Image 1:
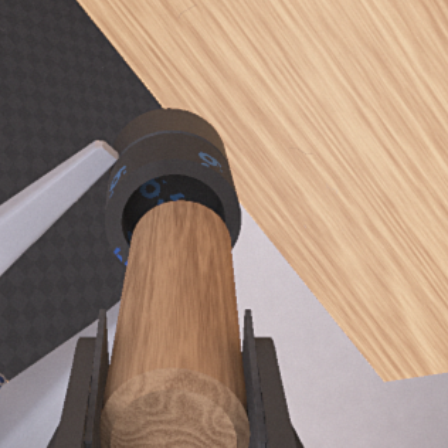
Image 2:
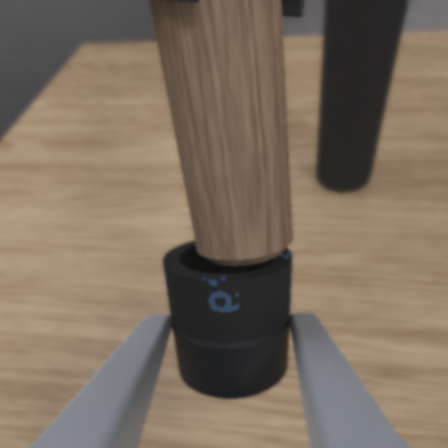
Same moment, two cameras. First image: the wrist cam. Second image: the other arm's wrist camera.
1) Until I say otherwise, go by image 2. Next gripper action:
Swing the grasped object's rear end 5 deg to the right, pivoting on its tip. Move the grasped object 4.2 mm to the left and 2.1 mm away from the viewer. Then guide it straight in.
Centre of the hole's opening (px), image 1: (173, 221)
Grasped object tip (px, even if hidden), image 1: (181, 242)
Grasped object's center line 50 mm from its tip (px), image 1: (175, 389)
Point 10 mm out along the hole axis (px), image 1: (175, 245)
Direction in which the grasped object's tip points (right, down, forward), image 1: [0.03, -0.25, 0.97]
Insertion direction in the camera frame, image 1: [-0.04, -0.31, 0.95]
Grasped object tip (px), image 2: (245, 250)
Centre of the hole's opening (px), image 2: (228, 255)
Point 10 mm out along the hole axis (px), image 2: (225, 212)
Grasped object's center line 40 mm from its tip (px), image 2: (219, 33)
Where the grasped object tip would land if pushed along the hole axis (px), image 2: (245, 257)
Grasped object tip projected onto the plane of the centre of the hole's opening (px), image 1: (181, 238)
